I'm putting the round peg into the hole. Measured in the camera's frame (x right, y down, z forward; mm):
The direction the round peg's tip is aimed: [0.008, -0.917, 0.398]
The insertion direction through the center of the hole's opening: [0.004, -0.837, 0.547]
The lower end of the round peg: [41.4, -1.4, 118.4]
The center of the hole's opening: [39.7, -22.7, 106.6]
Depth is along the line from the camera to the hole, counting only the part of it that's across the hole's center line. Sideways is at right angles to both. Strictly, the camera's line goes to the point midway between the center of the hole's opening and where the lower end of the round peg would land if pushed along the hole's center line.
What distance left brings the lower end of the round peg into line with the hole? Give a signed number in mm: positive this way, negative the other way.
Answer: -7
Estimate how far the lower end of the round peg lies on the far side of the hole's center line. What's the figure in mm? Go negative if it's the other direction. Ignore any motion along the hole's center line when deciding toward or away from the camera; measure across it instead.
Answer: 20
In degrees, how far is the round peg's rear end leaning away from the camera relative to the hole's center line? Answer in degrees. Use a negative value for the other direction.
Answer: 8.7
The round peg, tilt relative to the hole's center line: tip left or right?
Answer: right
